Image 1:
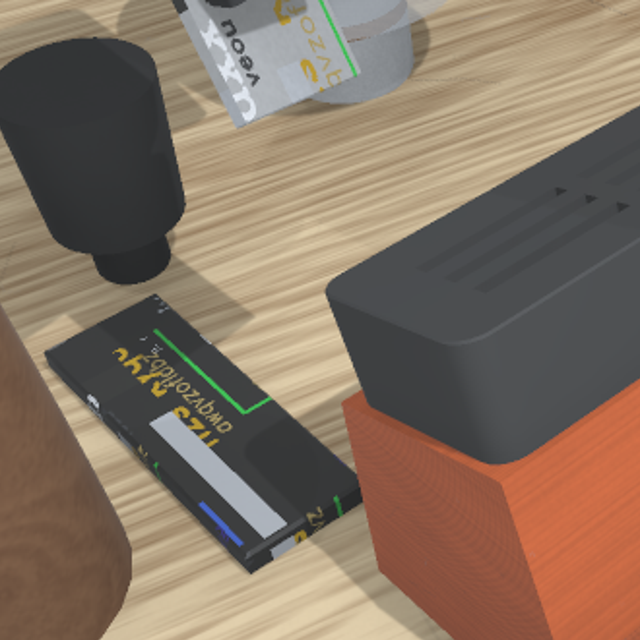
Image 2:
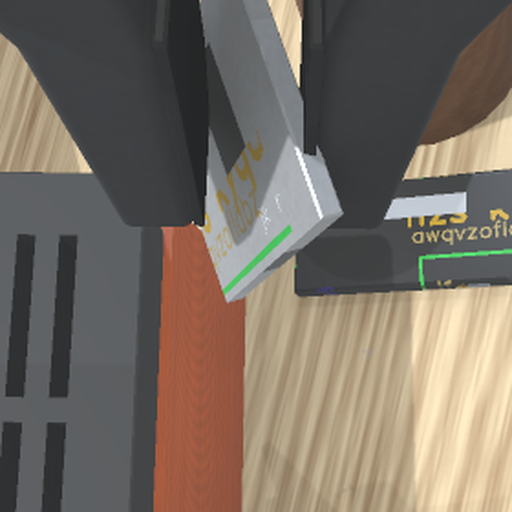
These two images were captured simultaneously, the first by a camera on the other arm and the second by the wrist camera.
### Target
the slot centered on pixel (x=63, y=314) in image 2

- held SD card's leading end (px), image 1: (302, 100)
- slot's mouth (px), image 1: (493, 228)
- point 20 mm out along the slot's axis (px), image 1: (449, 83)
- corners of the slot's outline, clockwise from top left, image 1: (414, 268), (555, 187), (567, 190), (426, 272)
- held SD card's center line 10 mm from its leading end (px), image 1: (266, 27)
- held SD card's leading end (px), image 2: (202, 209)
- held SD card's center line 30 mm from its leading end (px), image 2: (275, 87)
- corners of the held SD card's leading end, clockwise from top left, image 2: (162, 119), (178, 116), (242, 298), (226, 303)
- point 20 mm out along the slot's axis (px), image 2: (12, 276)
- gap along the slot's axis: 1.90 cm
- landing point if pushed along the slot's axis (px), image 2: (216, 257)
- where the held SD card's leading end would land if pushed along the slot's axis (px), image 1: (349, 228)
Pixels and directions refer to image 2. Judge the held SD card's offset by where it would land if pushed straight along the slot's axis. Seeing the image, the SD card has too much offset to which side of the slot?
The right
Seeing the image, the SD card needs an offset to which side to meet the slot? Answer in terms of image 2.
The left
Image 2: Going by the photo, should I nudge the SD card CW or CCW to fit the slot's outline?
Nudge it 21° CW.
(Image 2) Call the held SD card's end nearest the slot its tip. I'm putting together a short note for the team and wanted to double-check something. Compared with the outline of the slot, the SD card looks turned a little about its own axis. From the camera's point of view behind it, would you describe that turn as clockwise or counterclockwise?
Counterclockwise
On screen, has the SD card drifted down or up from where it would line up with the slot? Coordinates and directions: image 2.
Up
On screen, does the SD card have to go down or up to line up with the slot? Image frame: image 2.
Down
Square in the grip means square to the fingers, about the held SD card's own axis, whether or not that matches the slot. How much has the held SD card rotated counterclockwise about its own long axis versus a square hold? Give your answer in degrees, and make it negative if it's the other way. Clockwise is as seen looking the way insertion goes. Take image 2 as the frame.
21
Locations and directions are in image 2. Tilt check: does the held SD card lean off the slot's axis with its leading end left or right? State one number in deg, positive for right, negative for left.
-18
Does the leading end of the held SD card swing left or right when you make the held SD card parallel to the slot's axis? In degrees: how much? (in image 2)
right, 18°
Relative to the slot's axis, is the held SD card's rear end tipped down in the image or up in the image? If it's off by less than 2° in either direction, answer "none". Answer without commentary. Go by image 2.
none
